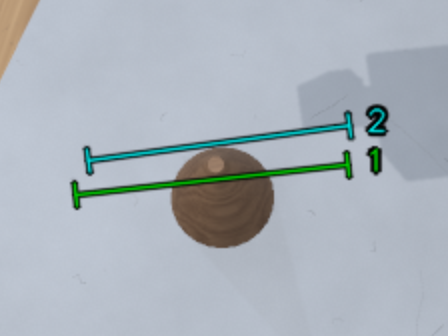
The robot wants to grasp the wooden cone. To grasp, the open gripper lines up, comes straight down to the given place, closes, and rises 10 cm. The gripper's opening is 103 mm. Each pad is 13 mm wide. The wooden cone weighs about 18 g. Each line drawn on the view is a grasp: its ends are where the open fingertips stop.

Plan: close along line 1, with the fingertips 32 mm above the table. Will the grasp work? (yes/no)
yes
